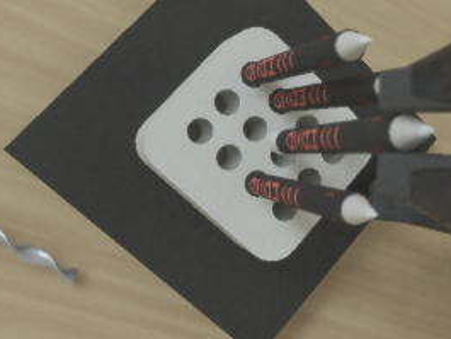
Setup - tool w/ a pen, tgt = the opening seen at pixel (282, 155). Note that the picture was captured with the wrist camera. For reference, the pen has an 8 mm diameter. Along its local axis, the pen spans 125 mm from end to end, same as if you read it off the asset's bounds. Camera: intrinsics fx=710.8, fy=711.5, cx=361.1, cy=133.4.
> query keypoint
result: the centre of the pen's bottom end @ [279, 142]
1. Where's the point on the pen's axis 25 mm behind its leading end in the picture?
[296, 140]
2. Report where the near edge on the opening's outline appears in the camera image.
[270, 154]
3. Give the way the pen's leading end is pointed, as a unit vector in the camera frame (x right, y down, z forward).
[-0.32, 0.03, 0.95]
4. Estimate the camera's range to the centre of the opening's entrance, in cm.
25.5 cm
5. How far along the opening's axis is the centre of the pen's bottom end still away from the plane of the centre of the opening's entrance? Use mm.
9.7 mm
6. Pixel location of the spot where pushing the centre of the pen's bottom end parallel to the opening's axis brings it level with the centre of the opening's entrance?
[271, 141]
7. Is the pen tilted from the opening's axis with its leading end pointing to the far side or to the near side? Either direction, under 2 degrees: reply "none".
Far side
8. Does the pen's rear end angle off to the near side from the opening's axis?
Yes
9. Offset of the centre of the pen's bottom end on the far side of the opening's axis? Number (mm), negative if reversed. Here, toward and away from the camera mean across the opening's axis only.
-4.5
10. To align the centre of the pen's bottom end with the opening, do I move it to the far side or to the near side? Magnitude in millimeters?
4.5 mm to the far side
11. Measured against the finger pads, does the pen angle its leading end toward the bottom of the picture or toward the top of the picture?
Down
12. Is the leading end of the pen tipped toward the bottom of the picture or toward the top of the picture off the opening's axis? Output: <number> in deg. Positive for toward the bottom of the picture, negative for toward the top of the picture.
+1.4
